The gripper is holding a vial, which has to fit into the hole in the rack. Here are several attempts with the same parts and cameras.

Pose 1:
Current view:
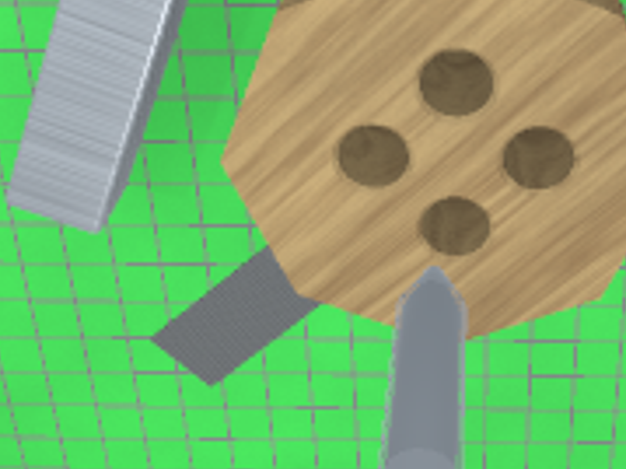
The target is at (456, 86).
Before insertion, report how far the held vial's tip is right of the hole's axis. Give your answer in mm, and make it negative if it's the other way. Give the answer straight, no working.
-1.8
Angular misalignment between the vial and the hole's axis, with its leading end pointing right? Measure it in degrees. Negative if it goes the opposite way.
0
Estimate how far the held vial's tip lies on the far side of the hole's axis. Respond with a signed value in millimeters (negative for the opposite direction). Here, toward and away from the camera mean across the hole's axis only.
15.4
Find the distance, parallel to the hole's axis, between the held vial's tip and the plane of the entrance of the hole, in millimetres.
33.2 mm

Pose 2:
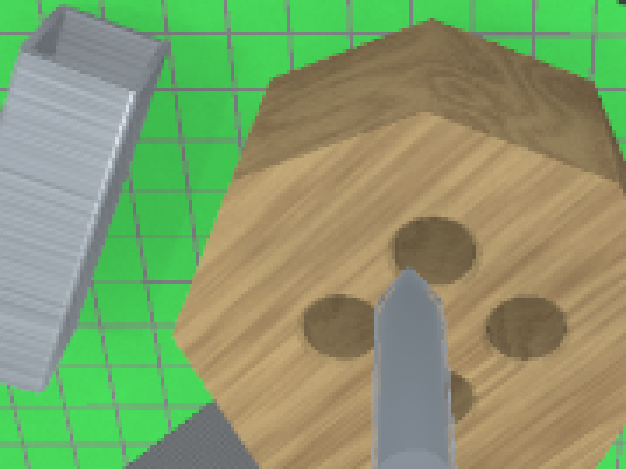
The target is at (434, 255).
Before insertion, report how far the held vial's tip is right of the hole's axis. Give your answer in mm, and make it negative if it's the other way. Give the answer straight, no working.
-3.7
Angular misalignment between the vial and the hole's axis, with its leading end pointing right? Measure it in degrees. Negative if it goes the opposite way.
-4
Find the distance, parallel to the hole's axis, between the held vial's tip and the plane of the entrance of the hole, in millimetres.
5.0 mm

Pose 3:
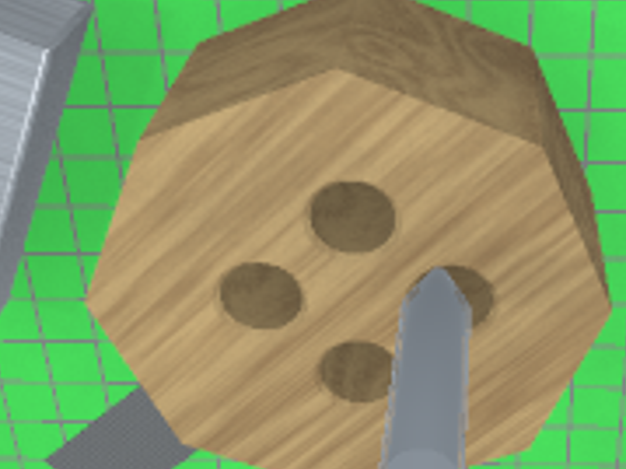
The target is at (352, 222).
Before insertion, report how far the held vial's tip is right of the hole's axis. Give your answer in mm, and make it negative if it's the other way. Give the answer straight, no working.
14.1
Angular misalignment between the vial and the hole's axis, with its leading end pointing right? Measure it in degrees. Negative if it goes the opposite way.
1
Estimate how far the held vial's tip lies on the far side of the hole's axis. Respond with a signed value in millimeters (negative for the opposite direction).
6.3
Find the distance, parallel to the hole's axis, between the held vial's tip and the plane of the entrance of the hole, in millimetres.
1.9 mm

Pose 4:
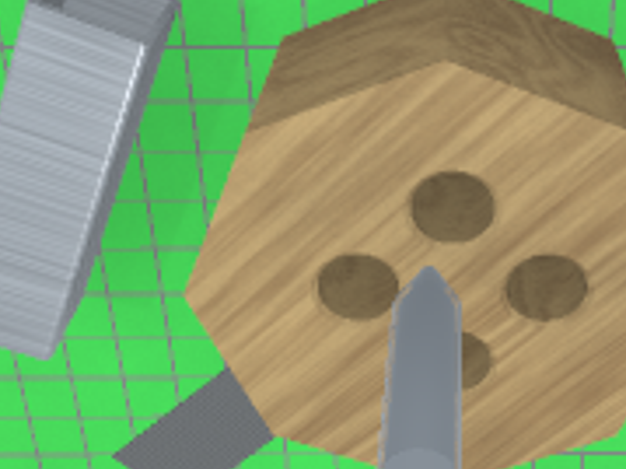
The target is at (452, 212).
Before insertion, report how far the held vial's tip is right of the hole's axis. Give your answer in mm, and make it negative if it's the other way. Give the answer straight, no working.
-3.3
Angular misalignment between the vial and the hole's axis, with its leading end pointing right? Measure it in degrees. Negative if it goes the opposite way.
0
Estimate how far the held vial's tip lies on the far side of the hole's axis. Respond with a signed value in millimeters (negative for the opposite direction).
8.1
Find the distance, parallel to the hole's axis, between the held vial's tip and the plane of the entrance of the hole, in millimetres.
4.4 mm

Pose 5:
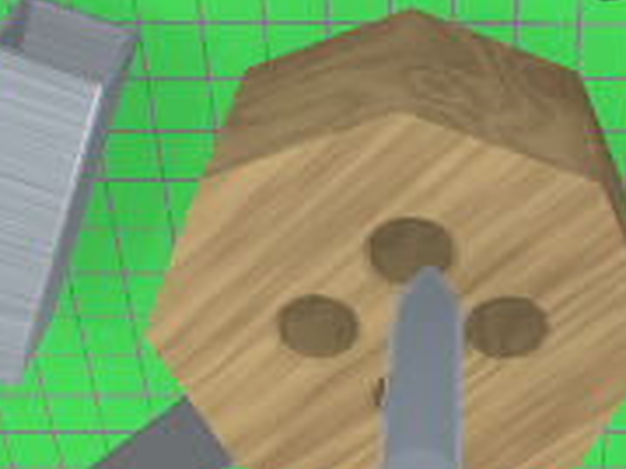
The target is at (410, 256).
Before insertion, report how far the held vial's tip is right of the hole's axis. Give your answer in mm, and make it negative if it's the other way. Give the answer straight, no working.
2.9
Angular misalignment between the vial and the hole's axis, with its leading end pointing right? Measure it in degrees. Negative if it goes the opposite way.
0
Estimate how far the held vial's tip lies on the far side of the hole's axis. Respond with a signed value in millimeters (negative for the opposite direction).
1.9
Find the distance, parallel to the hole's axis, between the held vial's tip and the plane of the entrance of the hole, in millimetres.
1.2 mm

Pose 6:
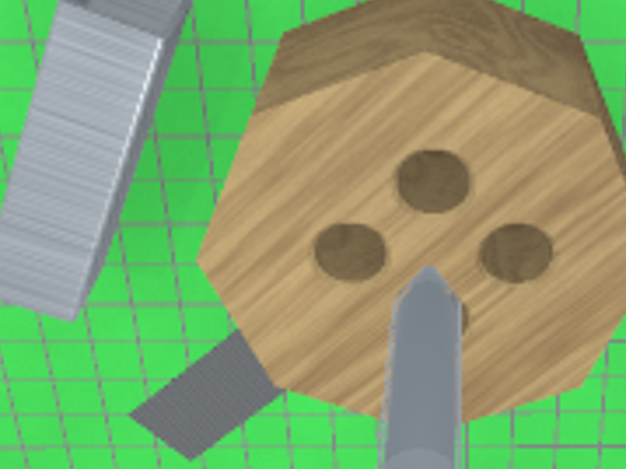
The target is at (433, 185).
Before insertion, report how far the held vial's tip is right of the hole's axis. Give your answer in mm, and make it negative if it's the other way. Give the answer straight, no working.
0.0
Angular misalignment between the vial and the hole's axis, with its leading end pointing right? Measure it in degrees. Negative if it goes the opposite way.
0
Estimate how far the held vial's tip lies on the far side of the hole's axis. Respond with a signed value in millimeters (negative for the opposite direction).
0.0
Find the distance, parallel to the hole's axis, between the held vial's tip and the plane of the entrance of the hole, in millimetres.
24.9 mm
